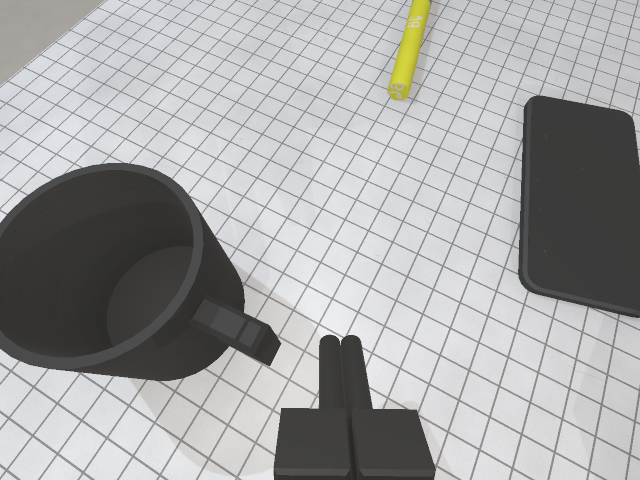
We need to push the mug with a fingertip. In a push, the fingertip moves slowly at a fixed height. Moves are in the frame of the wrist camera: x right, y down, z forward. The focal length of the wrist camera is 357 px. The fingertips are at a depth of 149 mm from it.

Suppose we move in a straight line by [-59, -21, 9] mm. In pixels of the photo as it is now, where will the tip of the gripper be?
[204, 299]

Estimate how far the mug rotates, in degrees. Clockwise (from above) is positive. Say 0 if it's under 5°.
0

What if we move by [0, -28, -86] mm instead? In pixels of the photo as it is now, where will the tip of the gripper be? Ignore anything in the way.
[366, 351]

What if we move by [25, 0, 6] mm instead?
[397, 349]

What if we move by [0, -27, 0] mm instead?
[339, 289]

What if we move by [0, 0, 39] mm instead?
[335, 330]
